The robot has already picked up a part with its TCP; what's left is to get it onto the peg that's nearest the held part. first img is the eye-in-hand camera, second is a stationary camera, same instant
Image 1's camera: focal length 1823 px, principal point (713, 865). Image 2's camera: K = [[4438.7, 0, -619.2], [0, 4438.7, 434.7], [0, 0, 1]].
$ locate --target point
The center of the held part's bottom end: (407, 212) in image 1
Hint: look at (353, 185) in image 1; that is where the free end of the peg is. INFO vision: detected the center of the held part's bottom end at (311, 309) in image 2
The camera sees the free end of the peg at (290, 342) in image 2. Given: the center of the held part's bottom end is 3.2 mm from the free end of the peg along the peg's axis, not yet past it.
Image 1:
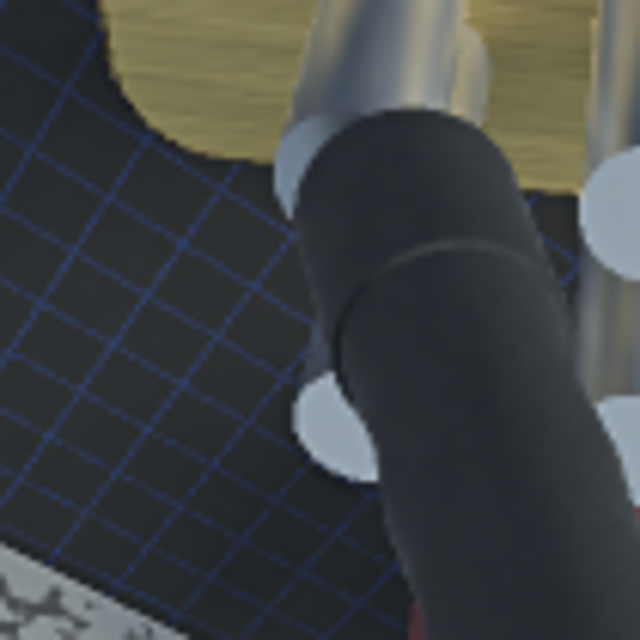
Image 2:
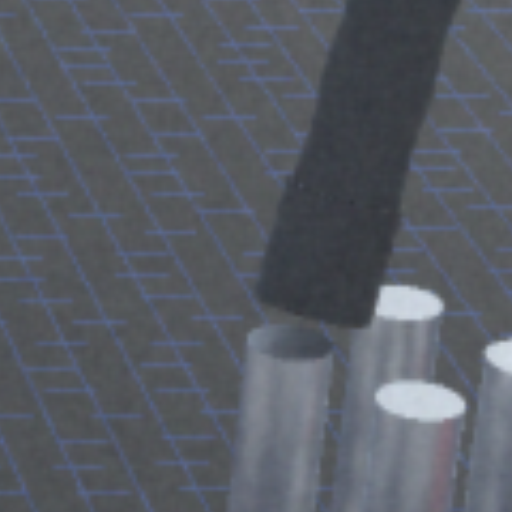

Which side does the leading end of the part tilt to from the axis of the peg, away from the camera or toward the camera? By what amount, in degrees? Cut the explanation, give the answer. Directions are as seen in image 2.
toward, 14.4 deg

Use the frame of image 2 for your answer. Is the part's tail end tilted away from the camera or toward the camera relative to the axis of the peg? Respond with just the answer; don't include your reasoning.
away

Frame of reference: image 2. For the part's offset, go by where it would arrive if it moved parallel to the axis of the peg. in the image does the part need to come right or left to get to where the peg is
left

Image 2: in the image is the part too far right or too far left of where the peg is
too far right

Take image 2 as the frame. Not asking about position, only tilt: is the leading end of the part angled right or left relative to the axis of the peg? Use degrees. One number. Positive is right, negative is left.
-9.3

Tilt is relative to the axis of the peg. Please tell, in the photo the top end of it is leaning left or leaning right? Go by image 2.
right

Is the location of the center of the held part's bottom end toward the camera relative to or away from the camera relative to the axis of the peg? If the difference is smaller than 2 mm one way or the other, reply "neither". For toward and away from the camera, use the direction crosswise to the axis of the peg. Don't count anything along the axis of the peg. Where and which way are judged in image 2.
away
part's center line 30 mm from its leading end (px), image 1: (509, 509)
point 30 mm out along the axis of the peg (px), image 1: (287, 485)
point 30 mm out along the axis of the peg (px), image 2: (317, 115)
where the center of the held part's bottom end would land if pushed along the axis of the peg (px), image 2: (308, 333)
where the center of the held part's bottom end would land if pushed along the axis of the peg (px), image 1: (412, 184)

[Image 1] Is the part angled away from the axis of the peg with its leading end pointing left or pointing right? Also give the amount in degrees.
left, 16.3 deg

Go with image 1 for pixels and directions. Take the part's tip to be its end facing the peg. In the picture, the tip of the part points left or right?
left
